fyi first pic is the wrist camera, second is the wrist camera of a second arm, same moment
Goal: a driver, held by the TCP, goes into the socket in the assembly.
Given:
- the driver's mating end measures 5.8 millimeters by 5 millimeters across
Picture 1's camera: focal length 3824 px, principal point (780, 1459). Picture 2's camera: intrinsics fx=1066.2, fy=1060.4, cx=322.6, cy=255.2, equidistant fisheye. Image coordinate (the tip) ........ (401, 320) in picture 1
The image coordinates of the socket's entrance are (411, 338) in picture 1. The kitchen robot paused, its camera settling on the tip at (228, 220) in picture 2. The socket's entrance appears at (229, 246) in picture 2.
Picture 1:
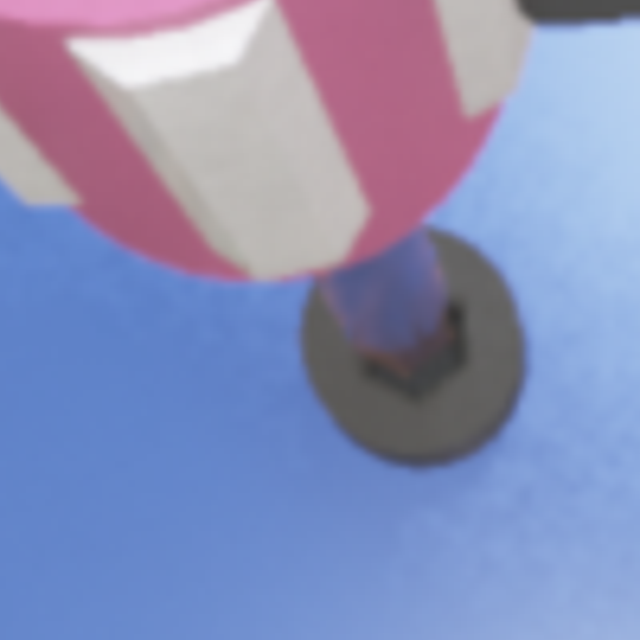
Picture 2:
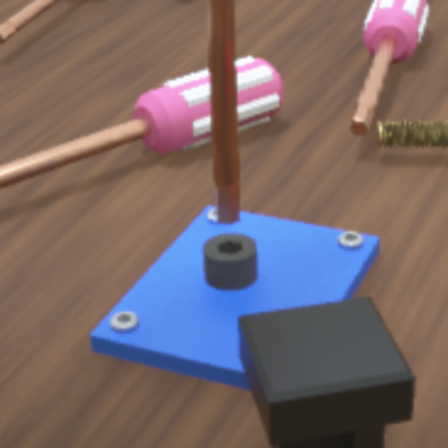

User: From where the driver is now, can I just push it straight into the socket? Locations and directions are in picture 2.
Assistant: Yes. It's lined up and straight, so guide it straight in.
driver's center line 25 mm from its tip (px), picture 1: (364, 242)
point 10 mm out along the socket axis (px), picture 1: (399, 311)
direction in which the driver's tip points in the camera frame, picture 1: [-0.03, -0.15, 0.99]
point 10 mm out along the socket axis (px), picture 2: (228, 207)
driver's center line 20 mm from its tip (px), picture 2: (225, 137)
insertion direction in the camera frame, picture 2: [-0.01, 0.85, 0.53]
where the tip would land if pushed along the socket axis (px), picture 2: (229, 246)
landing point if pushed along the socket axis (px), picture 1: (409, 338)

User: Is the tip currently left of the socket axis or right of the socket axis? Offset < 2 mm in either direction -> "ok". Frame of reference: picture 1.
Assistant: ok
